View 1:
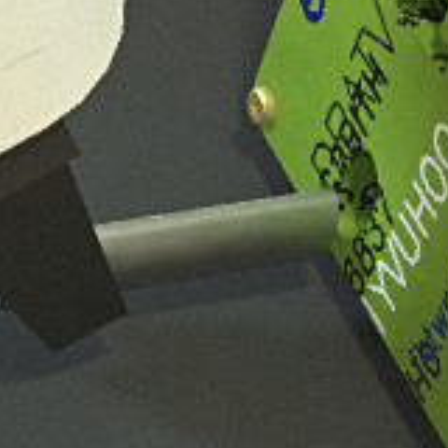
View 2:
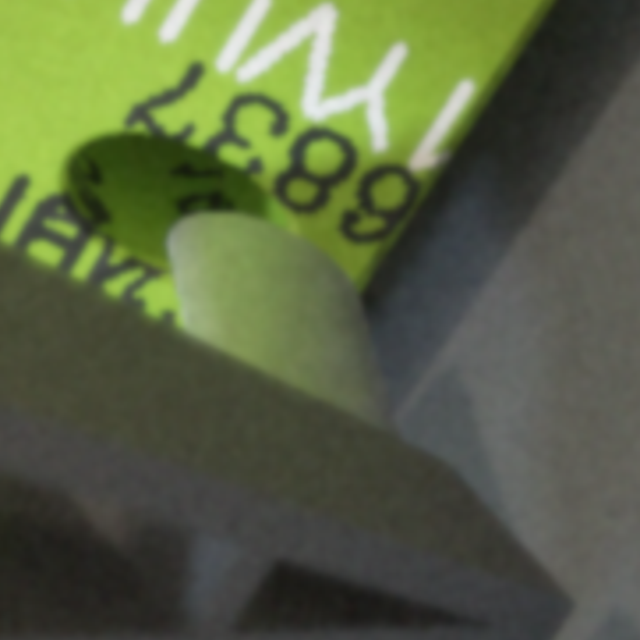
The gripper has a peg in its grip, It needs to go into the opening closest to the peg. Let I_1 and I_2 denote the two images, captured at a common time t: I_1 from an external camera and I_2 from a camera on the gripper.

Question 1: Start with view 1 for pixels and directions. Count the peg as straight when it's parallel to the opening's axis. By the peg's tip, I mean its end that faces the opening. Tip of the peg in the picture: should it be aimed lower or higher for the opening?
higher
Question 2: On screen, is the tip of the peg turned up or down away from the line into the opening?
down
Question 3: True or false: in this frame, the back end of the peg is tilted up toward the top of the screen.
True
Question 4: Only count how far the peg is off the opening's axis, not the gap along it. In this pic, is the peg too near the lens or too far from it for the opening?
Too far
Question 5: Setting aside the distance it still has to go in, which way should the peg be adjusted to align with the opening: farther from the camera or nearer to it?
Nearer
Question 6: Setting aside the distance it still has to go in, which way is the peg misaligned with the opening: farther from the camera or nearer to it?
Farther
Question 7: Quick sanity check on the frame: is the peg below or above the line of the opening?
Below
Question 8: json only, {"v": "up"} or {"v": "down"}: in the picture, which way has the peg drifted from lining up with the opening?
{"v": "down"}
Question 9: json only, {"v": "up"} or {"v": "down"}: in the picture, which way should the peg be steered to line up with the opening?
{"v": "up"}
